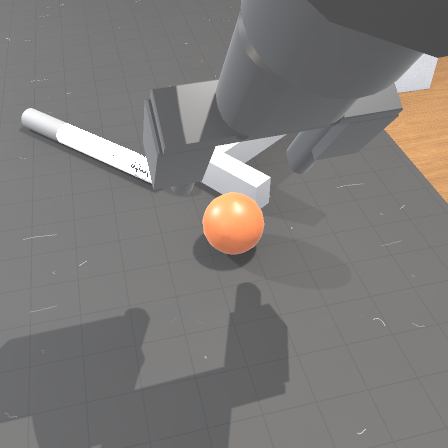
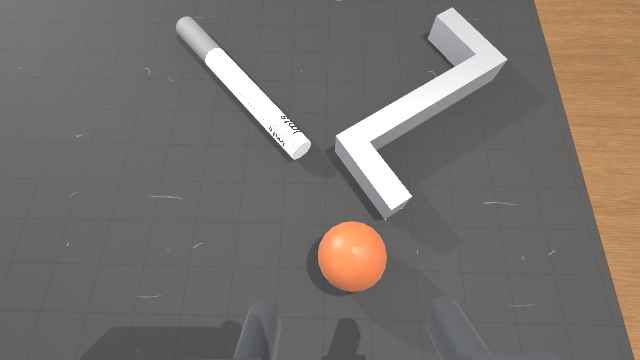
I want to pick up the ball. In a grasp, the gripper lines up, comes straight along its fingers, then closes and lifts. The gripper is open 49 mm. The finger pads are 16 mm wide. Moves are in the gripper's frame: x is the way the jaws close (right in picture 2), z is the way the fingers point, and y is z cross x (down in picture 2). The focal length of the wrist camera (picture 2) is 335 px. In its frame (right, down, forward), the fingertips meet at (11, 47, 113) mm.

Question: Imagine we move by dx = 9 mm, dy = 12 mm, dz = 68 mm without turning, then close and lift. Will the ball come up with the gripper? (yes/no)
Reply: yes

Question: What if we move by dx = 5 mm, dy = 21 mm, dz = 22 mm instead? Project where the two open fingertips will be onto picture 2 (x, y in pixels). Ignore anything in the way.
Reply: (302, 330) and (420, 328)

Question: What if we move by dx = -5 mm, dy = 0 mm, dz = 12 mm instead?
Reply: (271, 298) and (402, 296)

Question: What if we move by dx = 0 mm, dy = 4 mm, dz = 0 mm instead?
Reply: (281, 328) and (425, 326)

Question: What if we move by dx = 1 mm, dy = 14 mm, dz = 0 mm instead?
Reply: (285, 354) and (426, 351)
